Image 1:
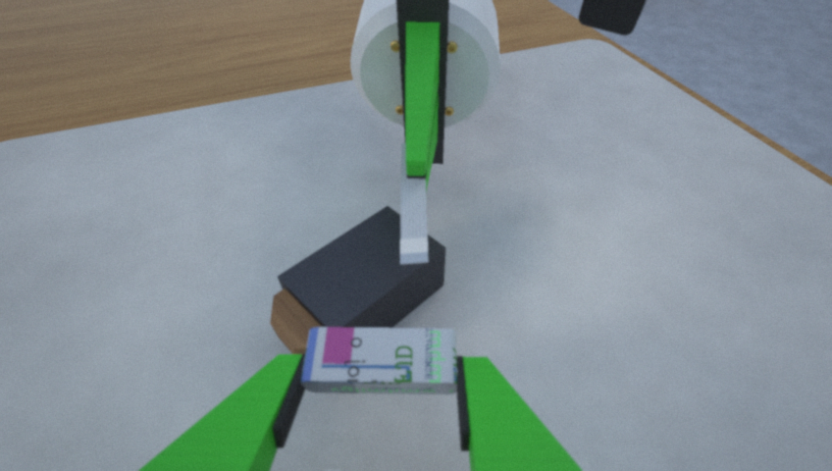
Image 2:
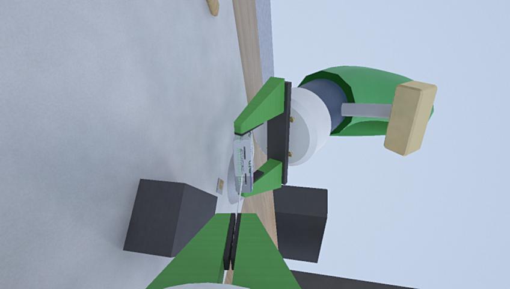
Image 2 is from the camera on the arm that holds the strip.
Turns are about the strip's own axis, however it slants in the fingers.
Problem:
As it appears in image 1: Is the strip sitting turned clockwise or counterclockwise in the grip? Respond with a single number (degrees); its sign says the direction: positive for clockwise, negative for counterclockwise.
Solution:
-5.6
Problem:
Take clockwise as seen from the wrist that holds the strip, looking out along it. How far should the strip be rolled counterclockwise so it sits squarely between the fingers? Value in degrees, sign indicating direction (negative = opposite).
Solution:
5.6
